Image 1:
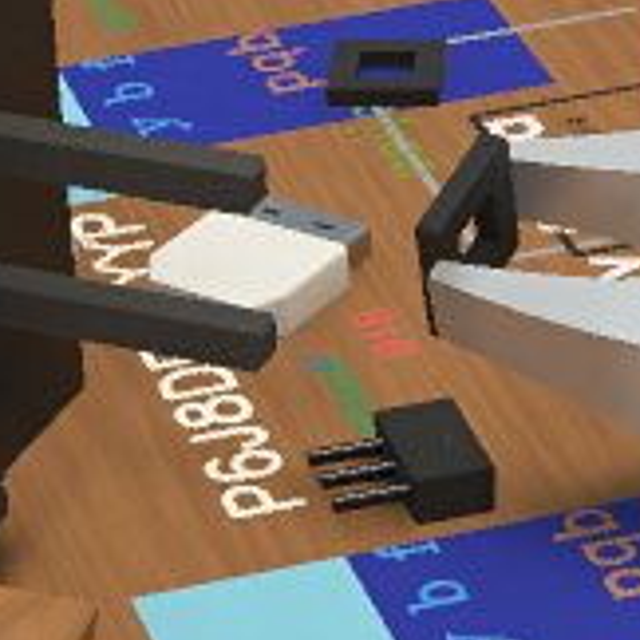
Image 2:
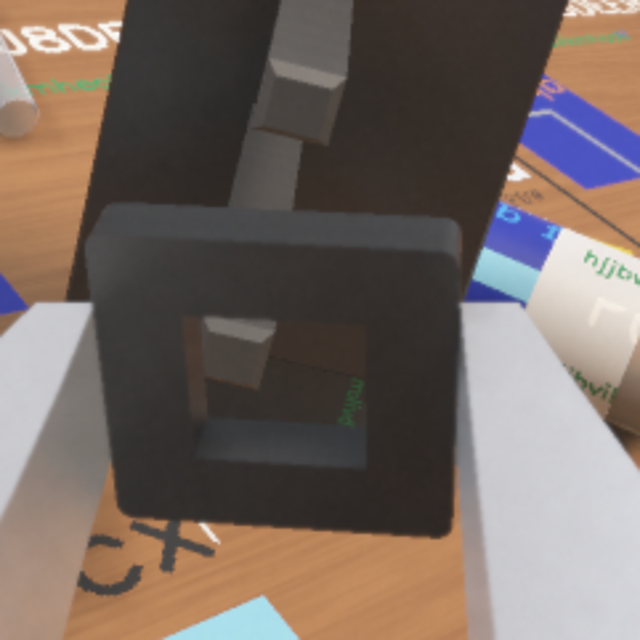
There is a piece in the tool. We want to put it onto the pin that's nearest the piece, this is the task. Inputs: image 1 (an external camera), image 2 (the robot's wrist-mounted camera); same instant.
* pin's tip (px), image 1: [260, 187]
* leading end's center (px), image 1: [455, 233]
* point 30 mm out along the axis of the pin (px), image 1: [442, 217]
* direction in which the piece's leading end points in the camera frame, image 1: [-0.87, -0.27, 0.41]
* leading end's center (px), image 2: [287, 354]
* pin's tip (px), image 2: [297, 107]
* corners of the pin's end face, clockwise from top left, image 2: [276, 74], [332, 89], [318, 139], [262, 125]
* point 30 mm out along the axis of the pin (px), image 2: [267, 294]
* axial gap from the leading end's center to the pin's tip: 31.0 mm
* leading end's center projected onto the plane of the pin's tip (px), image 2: [313, 149]
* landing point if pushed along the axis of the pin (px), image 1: [267, 201]
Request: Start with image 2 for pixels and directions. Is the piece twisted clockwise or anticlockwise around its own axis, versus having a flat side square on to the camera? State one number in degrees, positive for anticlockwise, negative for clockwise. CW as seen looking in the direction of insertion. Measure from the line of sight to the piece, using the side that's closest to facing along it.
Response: 14
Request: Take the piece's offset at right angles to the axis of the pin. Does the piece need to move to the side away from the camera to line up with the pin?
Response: No
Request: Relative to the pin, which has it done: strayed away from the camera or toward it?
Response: away
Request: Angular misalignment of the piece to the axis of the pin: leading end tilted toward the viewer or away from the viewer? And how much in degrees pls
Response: toward, 3°
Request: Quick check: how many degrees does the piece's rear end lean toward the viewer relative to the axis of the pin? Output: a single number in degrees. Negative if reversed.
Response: -3
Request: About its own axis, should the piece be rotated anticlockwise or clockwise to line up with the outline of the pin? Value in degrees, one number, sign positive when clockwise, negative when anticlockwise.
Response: 15
